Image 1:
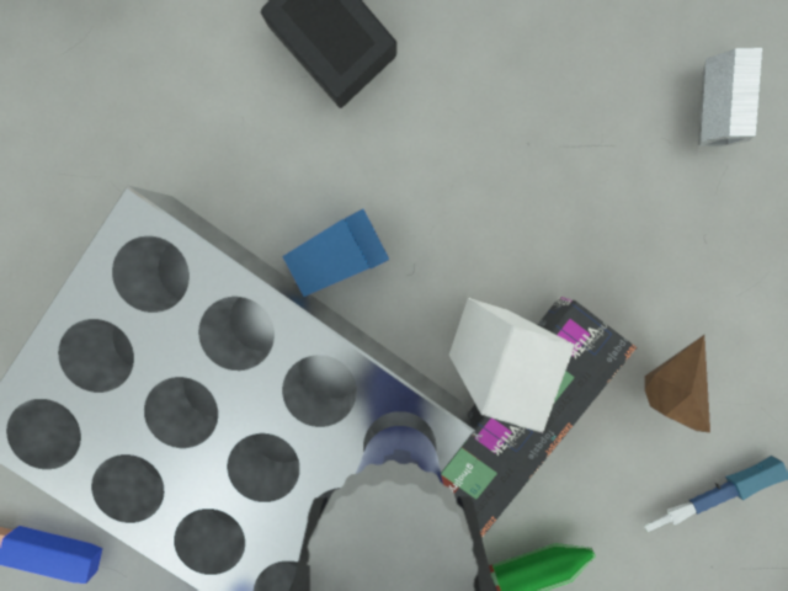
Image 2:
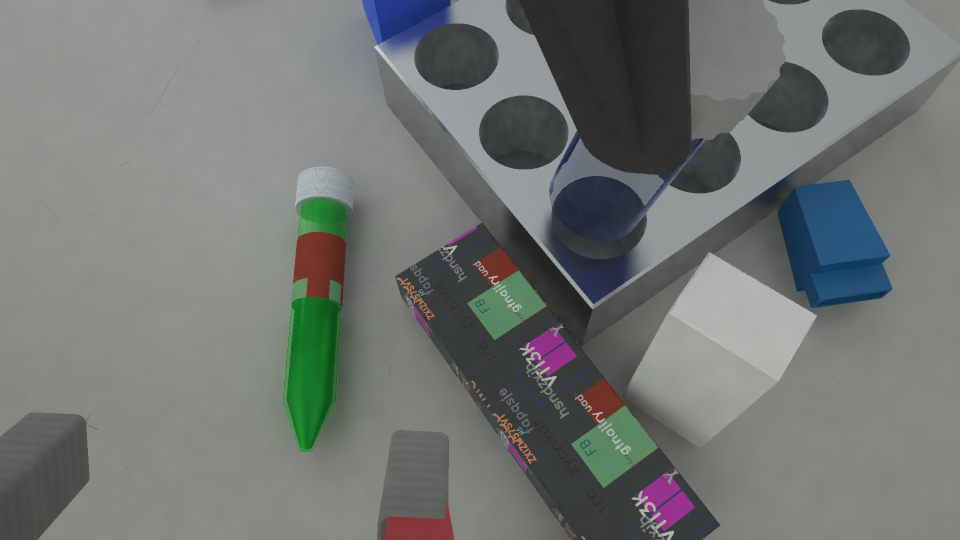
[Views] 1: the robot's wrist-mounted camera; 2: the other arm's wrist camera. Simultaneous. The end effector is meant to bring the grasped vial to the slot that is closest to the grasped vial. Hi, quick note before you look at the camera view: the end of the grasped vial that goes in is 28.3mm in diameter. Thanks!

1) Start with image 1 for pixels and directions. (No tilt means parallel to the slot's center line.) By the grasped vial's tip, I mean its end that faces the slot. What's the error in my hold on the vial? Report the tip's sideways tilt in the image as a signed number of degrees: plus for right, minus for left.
2.3°

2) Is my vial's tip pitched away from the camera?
Yes.

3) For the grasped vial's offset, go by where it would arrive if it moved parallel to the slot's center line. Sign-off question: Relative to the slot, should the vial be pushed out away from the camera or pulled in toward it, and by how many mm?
In toward the camera, 2.3 mm

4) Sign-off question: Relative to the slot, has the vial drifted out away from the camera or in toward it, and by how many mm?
Out away from the camera, 2.3 mm
